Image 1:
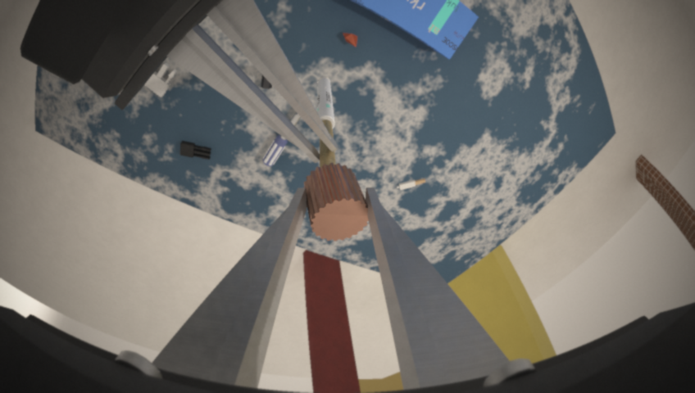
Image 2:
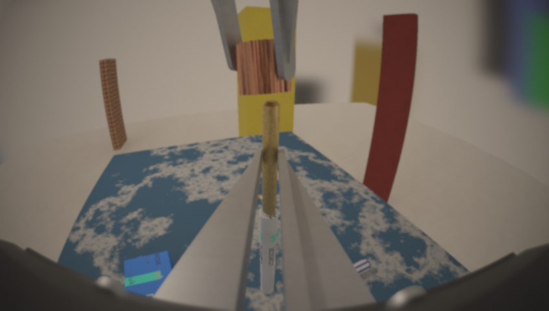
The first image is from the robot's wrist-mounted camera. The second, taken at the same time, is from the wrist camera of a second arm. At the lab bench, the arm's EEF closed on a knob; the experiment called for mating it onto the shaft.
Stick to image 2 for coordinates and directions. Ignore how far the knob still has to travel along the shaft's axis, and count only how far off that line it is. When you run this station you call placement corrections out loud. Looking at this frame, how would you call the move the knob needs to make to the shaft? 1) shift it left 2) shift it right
2

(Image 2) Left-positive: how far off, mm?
3.0 mm

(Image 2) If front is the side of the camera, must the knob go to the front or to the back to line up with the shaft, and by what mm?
To the back, 3.7 mm.

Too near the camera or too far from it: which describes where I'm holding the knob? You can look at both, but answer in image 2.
Too near the camera.

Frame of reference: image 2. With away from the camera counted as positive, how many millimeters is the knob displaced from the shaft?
-3.7 mm

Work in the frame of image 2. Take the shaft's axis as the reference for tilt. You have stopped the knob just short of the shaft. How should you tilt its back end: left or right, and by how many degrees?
Right, 6°

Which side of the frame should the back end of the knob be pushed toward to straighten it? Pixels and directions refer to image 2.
Right

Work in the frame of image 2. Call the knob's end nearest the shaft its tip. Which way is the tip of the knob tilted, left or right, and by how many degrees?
Right, 6 degrees

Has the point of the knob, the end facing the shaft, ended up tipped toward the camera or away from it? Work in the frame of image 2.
Toward the camera
